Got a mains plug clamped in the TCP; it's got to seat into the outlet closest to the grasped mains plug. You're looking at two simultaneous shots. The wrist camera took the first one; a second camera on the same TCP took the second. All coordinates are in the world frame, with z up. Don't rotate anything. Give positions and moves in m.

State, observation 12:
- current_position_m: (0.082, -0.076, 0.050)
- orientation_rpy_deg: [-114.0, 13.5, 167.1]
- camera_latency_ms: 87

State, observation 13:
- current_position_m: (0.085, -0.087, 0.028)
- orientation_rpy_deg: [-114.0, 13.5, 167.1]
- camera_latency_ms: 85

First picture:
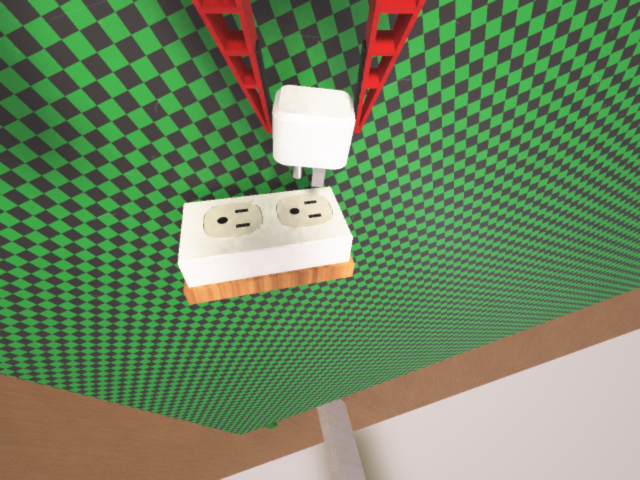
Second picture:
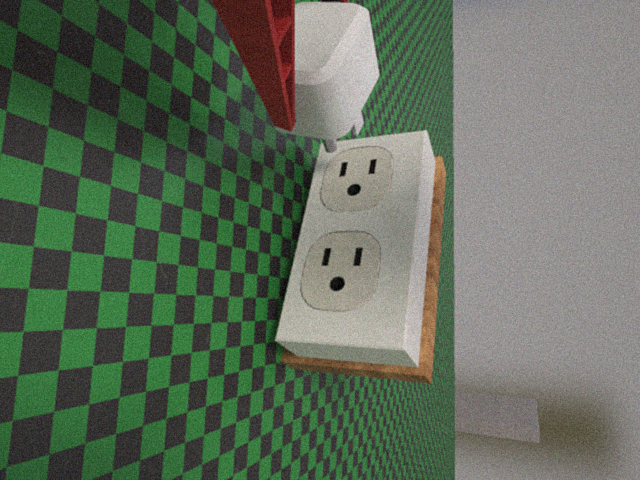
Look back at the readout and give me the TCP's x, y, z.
(0.085, -0.087, 0.028)

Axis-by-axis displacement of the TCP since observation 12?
(0.003, -0.011, -0.022)

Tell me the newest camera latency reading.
85 ms
